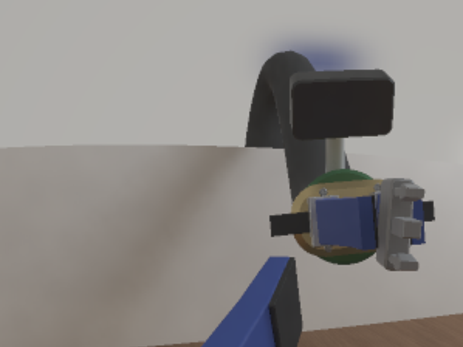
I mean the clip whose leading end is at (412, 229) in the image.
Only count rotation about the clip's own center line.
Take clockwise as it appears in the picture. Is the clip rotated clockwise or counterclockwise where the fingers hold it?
clockwise
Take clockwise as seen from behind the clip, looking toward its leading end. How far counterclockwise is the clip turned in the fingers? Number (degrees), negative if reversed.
8
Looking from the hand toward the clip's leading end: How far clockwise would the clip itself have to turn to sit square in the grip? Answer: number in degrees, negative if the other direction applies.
8
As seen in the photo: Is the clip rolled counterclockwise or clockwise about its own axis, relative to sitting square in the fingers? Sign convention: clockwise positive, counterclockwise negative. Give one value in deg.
8
